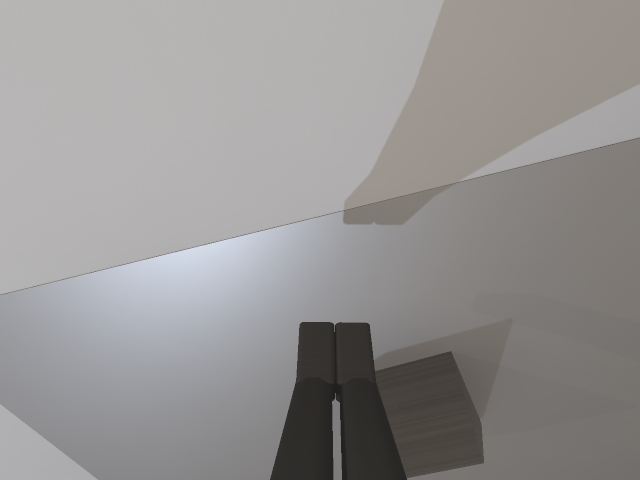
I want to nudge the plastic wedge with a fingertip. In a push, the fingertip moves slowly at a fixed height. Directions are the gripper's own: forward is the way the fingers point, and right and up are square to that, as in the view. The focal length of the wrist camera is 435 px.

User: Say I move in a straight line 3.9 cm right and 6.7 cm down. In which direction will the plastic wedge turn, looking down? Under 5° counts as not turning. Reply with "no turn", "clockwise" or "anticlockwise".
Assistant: clockwise

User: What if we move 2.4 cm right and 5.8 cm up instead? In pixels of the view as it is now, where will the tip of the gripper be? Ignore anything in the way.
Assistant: [474, 124]
